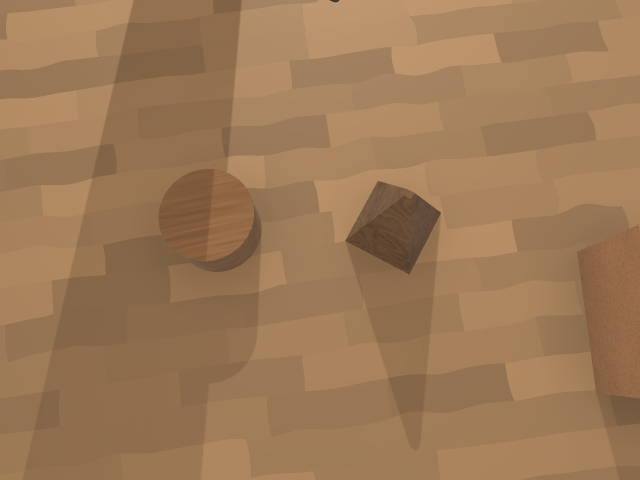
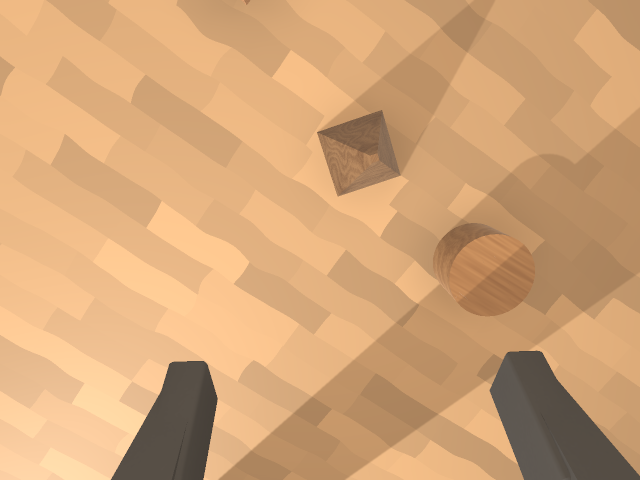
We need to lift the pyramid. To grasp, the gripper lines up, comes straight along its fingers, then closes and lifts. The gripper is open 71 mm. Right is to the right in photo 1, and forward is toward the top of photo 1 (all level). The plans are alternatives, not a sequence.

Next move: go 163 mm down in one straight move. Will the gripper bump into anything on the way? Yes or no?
No

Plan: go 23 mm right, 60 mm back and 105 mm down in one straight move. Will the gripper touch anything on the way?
No.

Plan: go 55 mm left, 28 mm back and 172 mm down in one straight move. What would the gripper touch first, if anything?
The cylinder

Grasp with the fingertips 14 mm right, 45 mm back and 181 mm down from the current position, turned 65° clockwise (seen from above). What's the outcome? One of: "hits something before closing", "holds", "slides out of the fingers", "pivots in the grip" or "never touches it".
holds

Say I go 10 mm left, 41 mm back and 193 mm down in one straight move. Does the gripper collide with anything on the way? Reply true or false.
false

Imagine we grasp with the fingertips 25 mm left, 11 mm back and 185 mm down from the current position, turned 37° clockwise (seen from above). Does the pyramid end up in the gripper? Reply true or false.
false
